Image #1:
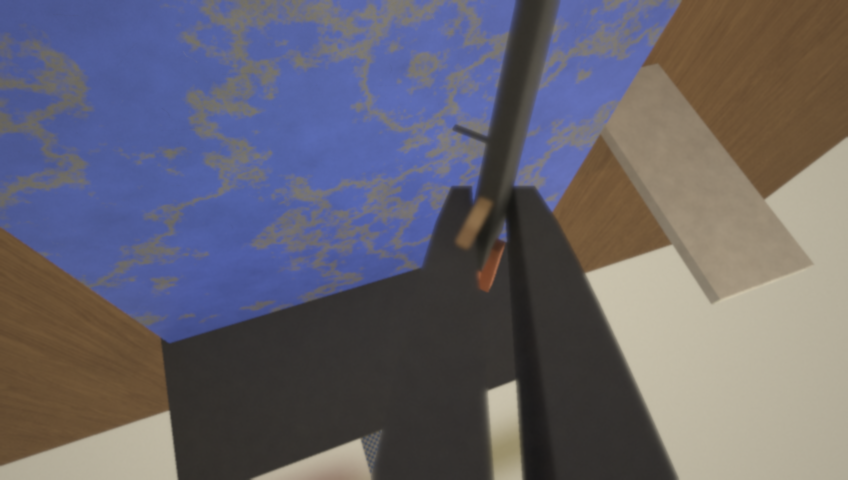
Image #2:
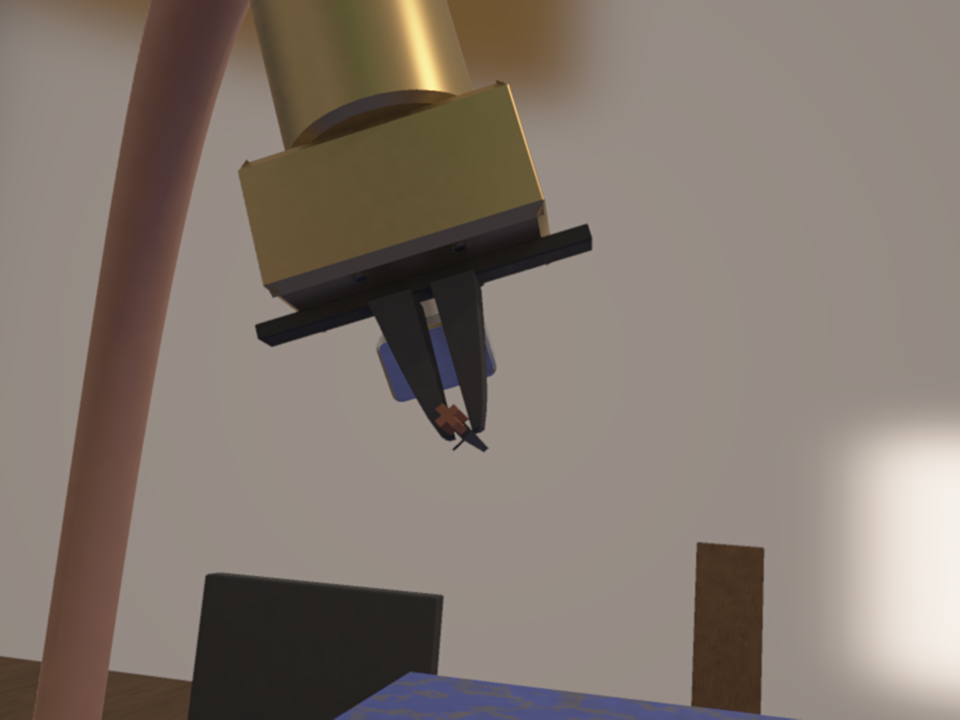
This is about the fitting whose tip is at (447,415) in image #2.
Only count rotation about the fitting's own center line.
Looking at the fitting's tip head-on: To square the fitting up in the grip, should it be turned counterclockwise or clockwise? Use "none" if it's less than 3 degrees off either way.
clockwise
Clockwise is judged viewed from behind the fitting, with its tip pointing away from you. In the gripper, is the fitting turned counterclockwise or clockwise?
clockwise
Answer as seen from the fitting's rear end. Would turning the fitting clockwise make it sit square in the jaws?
no
